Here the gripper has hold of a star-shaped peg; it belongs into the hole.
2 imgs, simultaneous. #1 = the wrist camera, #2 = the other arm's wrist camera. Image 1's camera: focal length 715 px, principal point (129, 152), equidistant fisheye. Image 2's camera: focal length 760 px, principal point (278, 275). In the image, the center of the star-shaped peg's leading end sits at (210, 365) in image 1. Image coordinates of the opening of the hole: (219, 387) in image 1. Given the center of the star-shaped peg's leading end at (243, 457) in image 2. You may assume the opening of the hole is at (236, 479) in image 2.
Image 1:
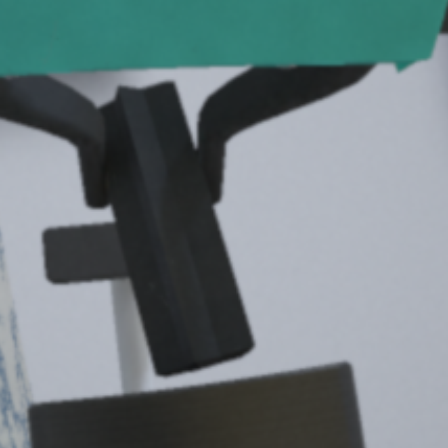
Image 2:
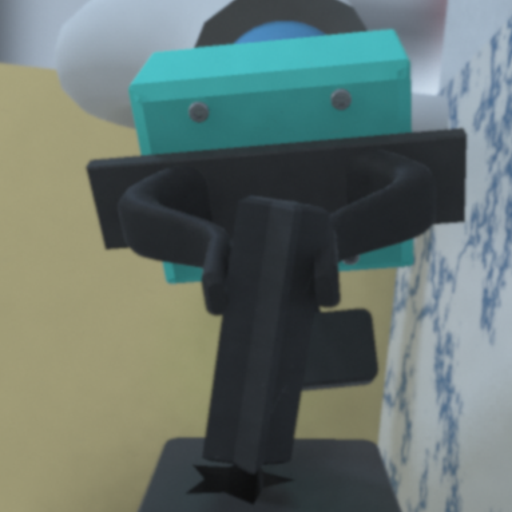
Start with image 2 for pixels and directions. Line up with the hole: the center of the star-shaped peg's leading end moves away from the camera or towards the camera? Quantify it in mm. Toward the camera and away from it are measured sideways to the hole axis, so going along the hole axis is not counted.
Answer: 1.6 mm towards
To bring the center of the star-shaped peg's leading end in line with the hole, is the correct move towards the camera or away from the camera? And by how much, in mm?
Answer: 1.6 mm towards
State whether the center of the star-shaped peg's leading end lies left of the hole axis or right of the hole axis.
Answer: Right
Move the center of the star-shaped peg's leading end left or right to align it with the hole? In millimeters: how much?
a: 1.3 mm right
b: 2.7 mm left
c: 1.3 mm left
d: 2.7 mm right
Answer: c
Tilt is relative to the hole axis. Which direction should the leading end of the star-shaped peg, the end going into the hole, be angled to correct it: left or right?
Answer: right
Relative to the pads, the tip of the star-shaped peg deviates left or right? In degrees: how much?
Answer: 13° left
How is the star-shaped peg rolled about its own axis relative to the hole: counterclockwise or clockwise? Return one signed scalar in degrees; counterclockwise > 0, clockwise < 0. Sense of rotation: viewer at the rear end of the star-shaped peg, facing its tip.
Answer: -4
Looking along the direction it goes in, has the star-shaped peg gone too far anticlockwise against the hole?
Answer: No
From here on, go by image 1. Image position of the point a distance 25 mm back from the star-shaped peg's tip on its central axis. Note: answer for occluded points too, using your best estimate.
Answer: (173, 234)
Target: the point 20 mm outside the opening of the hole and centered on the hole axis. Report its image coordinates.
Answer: (203, 280)
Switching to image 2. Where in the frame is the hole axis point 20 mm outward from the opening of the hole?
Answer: (237, 385)
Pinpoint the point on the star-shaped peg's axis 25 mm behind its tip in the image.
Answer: (260, 341)
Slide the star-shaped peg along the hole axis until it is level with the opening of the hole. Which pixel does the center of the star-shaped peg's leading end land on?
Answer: (243, 476)
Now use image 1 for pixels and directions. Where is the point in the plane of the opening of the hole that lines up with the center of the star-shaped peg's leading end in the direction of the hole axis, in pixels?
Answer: (213, 387)
